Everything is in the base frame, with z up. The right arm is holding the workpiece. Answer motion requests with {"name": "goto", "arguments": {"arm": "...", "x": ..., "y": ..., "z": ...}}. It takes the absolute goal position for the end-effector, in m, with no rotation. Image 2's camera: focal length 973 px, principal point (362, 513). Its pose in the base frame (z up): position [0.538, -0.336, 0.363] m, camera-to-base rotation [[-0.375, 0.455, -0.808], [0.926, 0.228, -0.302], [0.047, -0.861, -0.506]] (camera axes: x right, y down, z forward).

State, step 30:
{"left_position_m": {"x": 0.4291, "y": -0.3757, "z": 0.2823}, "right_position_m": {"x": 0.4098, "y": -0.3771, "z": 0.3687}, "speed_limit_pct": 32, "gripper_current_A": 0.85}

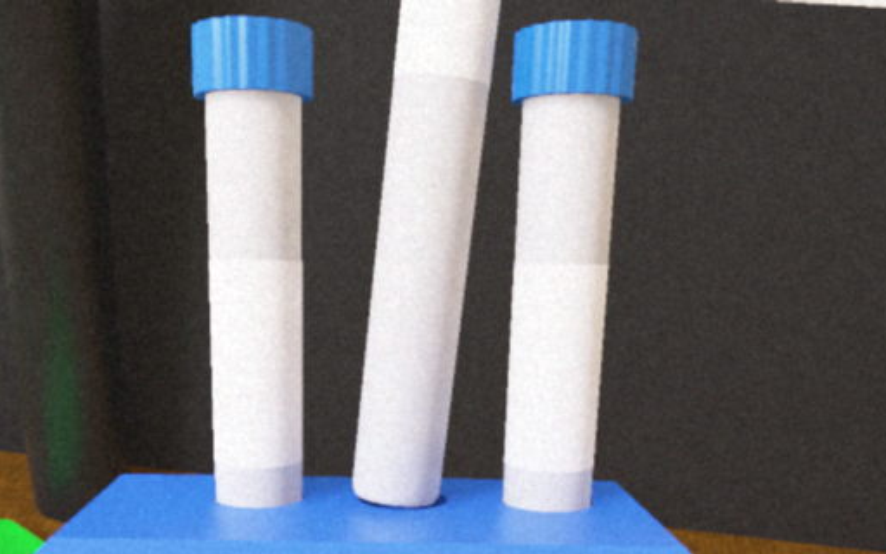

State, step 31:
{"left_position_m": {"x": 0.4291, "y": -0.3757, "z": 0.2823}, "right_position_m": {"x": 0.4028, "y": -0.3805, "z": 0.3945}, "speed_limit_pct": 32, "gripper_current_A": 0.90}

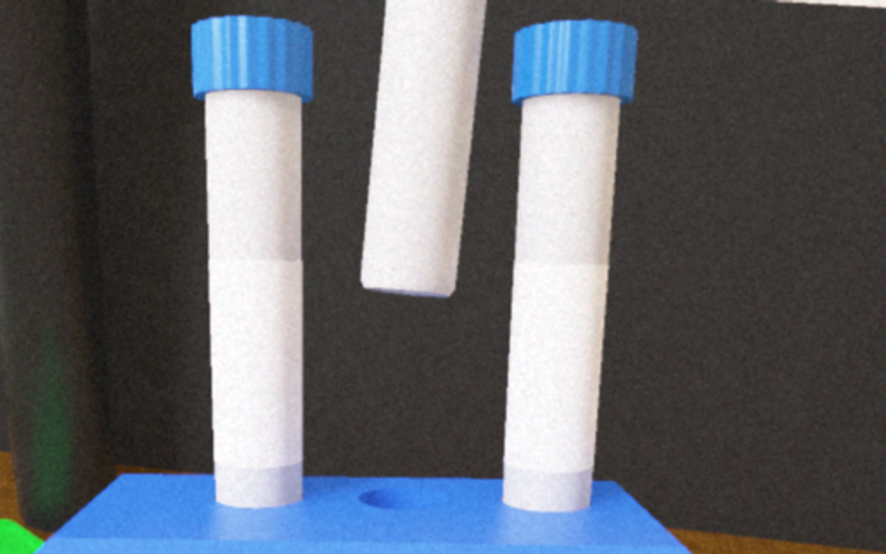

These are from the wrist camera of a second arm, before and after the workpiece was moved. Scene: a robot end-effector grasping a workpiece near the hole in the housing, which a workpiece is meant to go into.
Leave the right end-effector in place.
{"name": "goto", "arguments": {"arm": "right", "x": 0.4028, "y": -0.3805, "z": 0.3945}}
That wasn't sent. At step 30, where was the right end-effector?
{"x": 0.4098, "y": -0.3771, "z": 0.3687}
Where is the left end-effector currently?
{"x": 0.4291, "y": -0.3757, "z": 0.2823}
